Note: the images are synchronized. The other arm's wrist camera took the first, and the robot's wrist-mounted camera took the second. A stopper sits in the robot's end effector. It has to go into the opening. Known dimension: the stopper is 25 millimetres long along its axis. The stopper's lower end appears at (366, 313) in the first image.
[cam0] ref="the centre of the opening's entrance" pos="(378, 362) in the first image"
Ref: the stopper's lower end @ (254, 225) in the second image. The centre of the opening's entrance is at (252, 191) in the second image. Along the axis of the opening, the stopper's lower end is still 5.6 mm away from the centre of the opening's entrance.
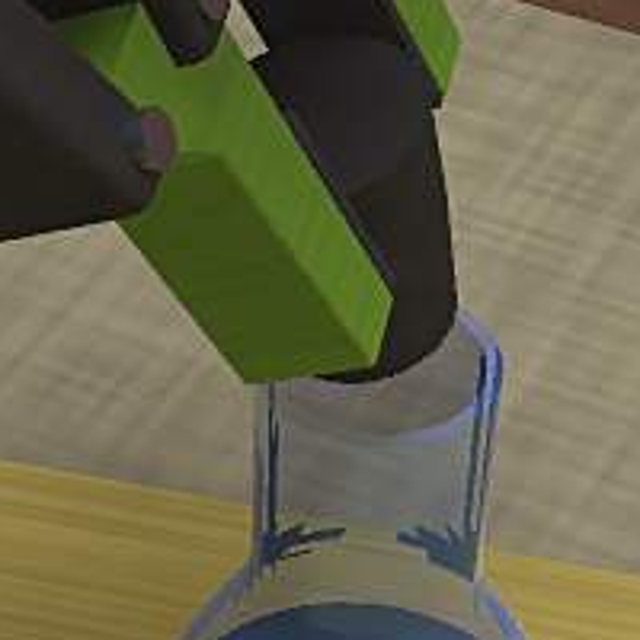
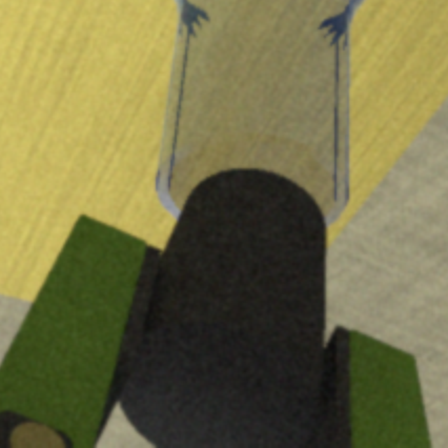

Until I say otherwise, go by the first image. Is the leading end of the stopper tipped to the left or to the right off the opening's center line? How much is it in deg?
14° right
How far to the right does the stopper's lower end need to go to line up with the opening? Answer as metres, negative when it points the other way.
0.001
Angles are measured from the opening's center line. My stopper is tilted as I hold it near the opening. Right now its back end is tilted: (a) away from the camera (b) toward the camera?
b
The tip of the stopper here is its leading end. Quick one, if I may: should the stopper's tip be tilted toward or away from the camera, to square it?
Toward
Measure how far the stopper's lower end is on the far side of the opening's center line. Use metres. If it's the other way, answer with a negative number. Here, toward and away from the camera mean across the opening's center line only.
0.000
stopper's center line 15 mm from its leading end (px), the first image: (333, 200)
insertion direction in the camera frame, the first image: [0.01, 0.69, 0.72]
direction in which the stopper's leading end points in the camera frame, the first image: [0.26, 0.57, 0.78]
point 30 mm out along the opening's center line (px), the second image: (234, 439)
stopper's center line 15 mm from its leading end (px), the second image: (232, 323)
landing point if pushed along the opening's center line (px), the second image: (256, 185)
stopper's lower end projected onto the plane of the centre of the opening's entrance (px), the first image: (363, 359)
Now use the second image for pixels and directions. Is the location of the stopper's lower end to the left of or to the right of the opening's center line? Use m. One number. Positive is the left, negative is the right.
-0.001
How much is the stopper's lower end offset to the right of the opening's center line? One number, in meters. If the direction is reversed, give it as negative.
0.001
